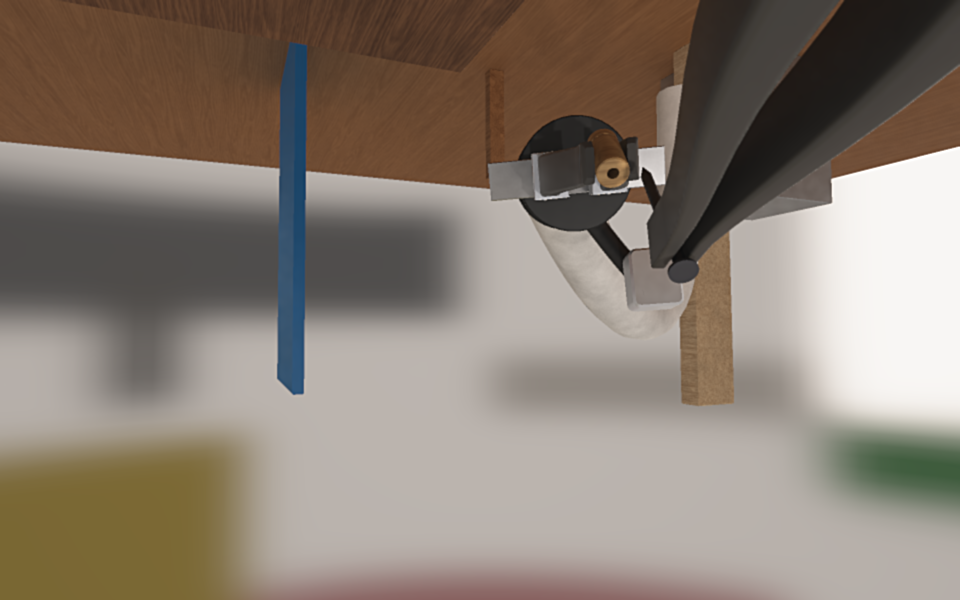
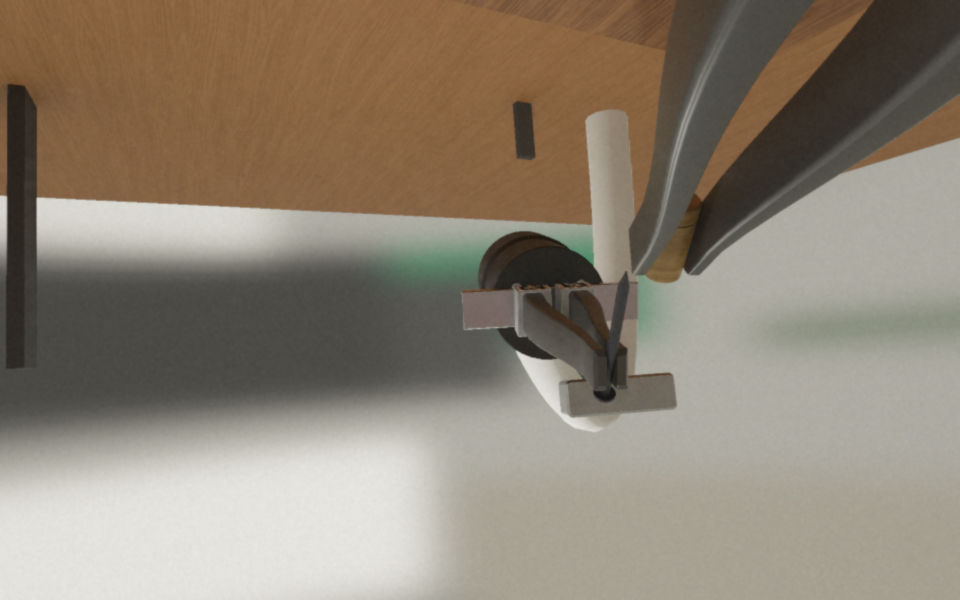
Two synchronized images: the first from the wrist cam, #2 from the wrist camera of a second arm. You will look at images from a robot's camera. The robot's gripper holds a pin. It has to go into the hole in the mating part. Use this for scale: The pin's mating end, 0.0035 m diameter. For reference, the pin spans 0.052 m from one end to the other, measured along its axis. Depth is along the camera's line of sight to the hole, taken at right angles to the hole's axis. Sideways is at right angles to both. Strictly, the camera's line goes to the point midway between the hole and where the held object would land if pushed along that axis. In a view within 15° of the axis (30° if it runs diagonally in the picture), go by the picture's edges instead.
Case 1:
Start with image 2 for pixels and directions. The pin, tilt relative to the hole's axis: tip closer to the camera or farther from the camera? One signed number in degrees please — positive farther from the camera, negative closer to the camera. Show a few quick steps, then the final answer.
Tip at (626, 271)
50 mm back along its center line: (604, 390)
If it were straight, that would be at (603, 382)
The difference has a component of 7.1 px closer to the camera
At about 2.28 px/mm, that's 7.1 / 2.28 = 3.1 mm
Its rear end leans asin(3.1 / 50) = 4° that way, so its tip points farther from the camera
Final answer: +4

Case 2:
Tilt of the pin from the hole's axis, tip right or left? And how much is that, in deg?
1 degree left

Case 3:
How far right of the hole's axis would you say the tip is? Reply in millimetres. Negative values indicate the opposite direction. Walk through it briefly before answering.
Tip at (626, 271), hole at (661, 271)
Gap along the axis ≈ 1.5 mm
Pushed straight in, it lands at (627, 267)
Its miss has a component of 33.9 px left
Scale that way ≈ 3.7 px/mm
Offset = 33.9 / 3.7 = 9.2 mm
Final answer: -9.2

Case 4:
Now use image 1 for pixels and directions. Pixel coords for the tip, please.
(642, 167)

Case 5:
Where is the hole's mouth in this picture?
(613, 173)

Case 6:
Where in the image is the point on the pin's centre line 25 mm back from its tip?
(660, 212)

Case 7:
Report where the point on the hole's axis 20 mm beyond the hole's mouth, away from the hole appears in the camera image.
(624, 204)

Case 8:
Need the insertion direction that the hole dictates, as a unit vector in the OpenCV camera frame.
[0.01, -0.62, 0.78]

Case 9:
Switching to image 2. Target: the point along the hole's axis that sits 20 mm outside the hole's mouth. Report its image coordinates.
(647, 321)

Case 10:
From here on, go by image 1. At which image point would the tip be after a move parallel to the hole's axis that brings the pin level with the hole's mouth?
(641, 165)

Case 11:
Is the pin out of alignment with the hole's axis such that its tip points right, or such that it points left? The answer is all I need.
Right

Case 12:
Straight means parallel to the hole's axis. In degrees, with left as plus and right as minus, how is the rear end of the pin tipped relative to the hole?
+2°
